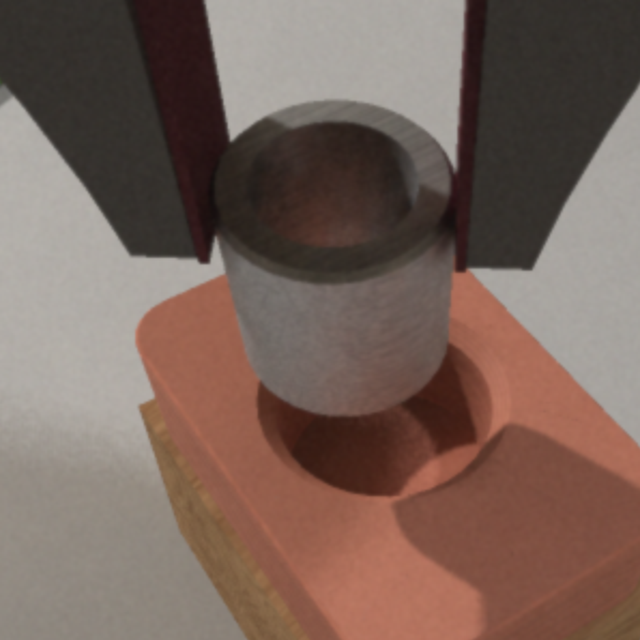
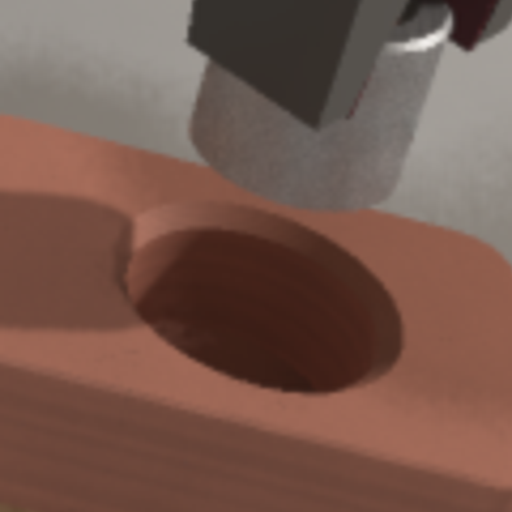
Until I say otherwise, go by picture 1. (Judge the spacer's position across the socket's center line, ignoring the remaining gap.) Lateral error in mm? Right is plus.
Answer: -3.8 mm

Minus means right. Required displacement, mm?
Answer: -3.8 mm

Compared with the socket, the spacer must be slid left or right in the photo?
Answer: Right

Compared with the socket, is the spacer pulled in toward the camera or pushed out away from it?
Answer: Pulled in

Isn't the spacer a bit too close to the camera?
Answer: Yes

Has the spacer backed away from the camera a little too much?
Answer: No

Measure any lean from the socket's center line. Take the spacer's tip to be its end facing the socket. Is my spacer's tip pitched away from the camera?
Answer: Yes.
